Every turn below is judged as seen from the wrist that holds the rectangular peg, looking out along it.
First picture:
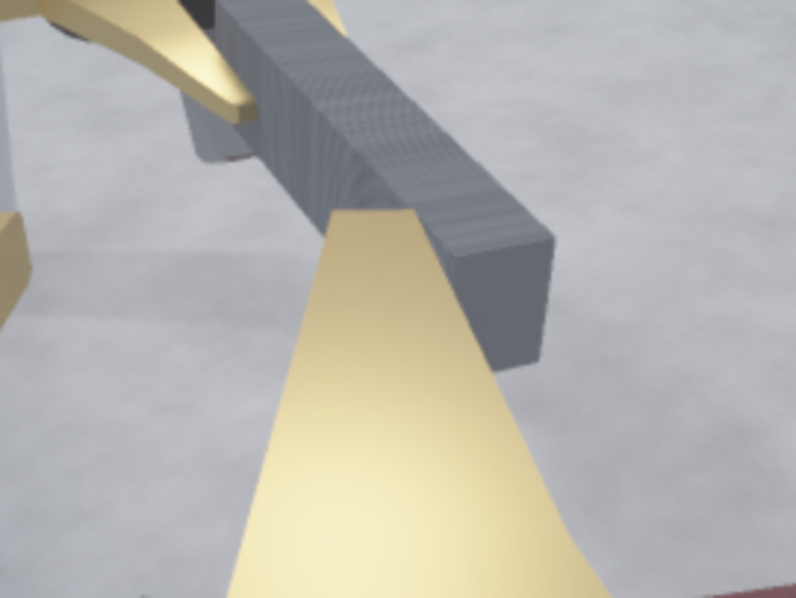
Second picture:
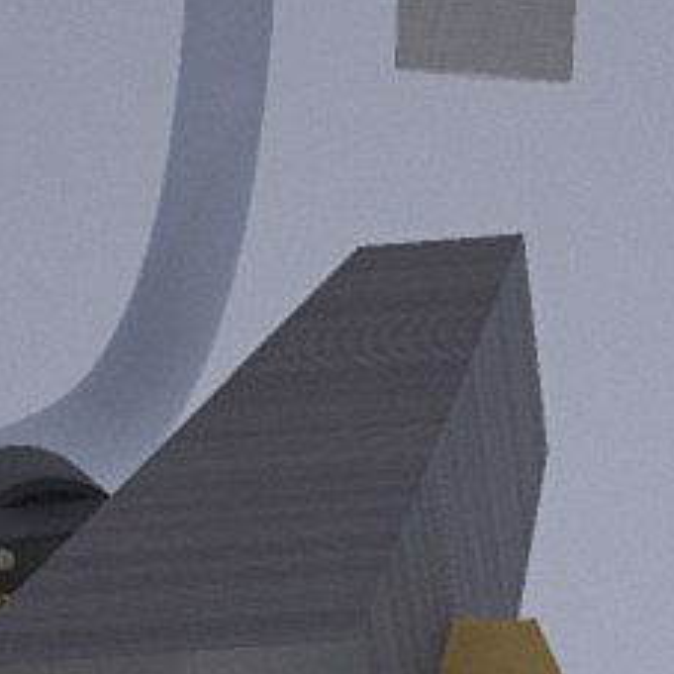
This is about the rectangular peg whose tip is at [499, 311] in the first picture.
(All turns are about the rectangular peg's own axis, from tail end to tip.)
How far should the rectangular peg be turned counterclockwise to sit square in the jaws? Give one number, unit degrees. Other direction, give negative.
-4
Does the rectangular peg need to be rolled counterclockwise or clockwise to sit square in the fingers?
clockwise
